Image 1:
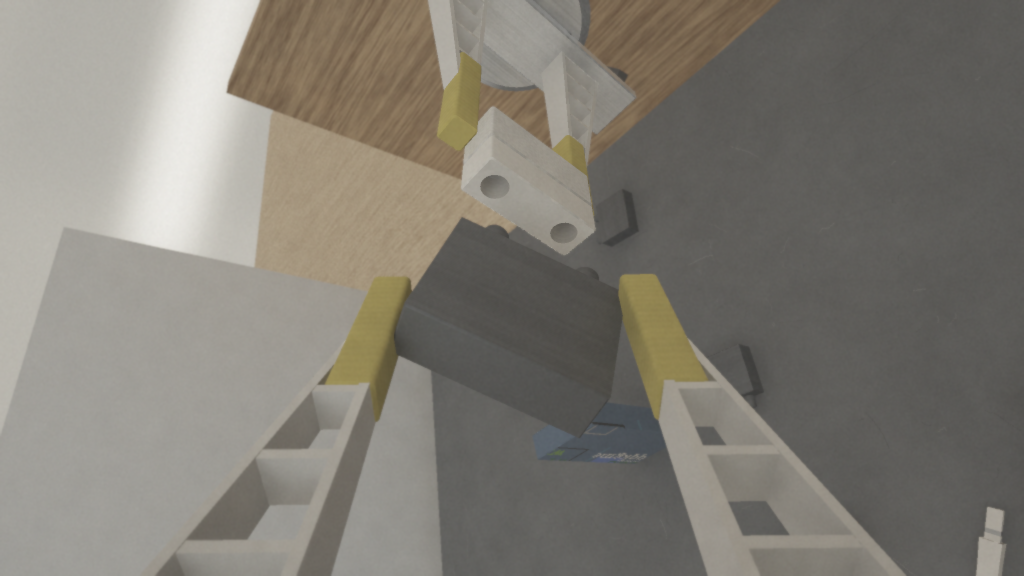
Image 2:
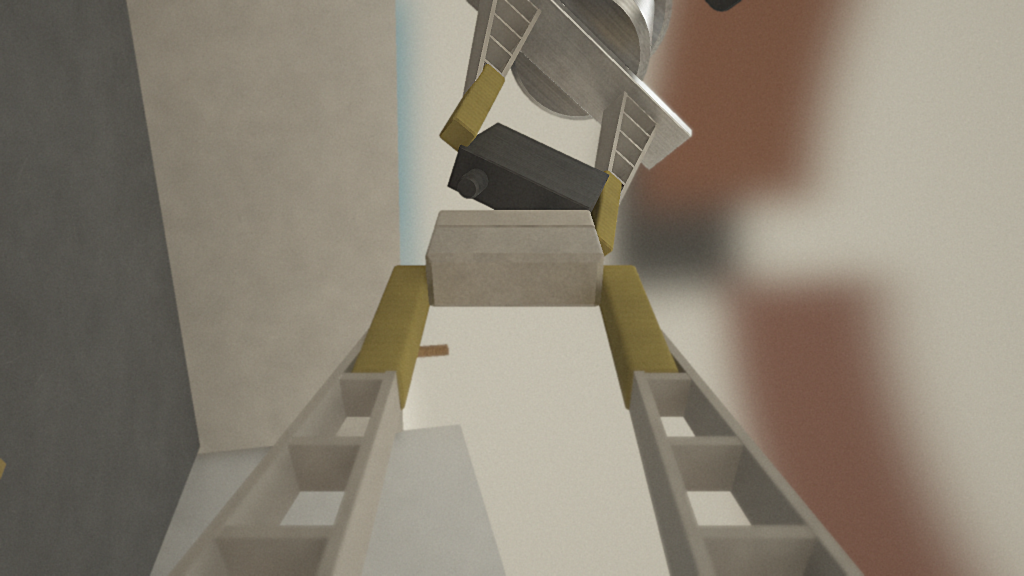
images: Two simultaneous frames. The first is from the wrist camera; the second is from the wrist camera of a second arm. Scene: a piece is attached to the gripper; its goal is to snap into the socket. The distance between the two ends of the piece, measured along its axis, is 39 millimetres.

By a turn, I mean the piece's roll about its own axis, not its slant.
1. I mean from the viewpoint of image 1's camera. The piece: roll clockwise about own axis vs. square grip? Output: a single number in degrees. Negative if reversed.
+21

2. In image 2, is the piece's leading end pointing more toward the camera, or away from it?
Toward
